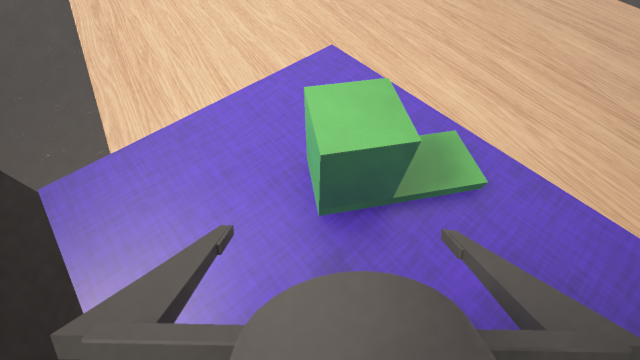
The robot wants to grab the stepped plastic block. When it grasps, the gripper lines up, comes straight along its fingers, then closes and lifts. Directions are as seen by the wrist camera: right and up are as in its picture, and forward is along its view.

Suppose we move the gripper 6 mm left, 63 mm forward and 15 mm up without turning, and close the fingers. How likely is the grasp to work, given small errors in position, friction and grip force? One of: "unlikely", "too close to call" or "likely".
too close to call
